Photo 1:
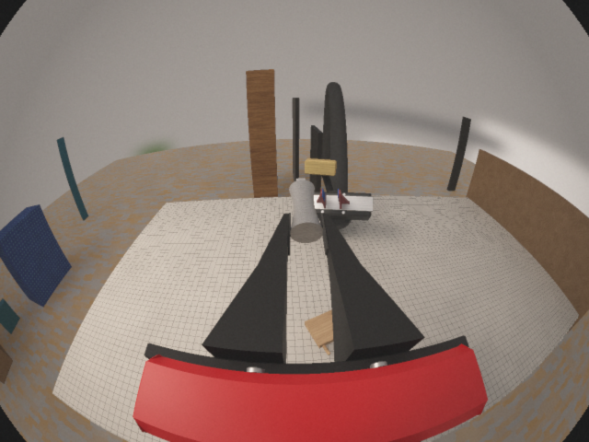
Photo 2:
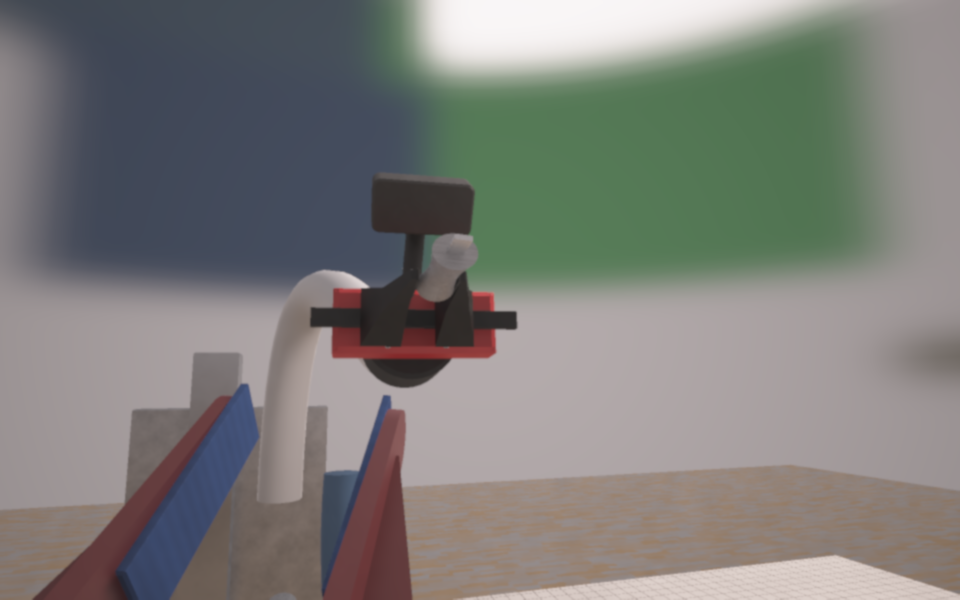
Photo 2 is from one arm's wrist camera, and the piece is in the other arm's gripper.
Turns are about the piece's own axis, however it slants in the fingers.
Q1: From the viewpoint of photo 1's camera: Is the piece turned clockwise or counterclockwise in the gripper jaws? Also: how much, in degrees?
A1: Counterclockwise, 4°
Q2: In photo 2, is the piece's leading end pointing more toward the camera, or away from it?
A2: Toward
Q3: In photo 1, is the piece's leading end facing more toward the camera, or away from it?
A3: Away
